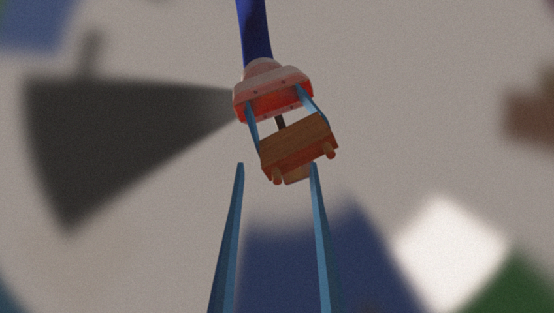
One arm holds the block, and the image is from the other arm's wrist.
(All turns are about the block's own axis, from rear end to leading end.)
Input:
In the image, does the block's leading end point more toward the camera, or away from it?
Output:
Toward
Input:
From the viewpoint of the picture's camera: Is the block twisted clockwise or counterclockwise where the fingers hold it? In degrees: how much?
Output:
Counterclockwise, 10°
